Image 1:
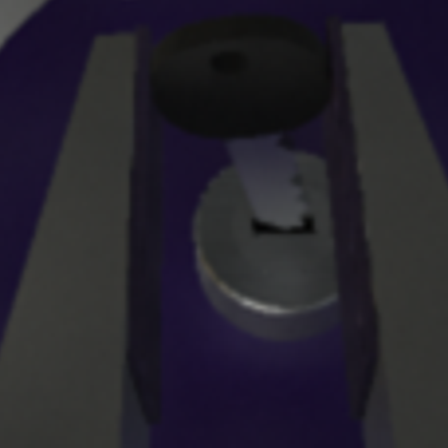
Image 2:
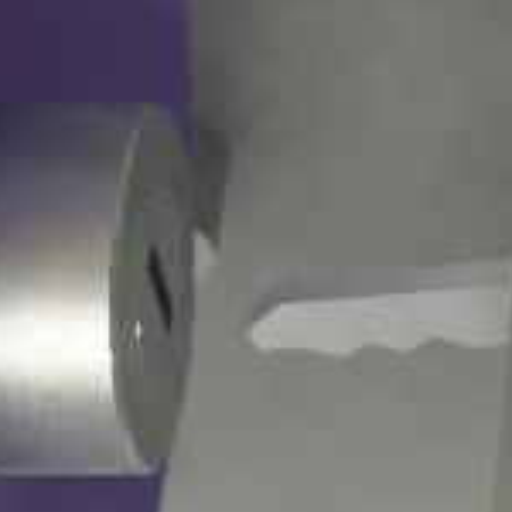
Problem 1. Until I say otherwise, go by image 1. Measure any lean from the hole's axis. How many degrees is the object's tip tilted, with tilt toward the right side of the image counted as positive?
10°
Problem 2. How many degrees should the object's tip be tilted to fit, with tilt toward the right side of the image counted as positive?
-10°
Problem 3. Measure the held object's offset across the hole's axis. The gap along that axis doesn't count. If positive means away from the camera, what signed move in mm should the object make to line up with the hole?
+2.3 mm
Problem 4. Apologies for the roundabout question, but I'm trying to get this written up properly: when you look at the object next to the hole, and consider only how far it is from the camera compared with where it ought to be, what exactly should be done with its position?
Move it farther from the camera
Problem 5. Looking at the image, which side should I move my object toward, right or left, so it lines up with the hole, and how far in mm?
Left, 1.1 mm
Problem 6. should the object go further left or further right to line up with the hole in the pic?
further left
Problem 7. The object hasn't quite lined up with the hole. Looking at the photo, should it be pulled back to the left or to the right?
It should be pulled back to the left.
